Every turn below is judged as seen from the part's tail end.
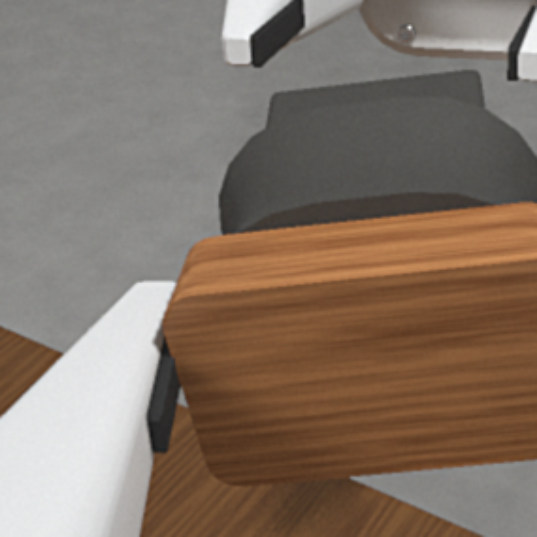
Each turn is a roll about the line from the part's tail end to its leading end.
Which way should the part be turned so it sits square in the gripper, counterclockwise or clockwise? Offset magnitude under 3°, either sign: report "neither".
Clockwise
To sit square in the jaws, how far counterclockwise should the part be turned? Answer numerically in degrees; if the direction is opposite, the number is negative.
-8
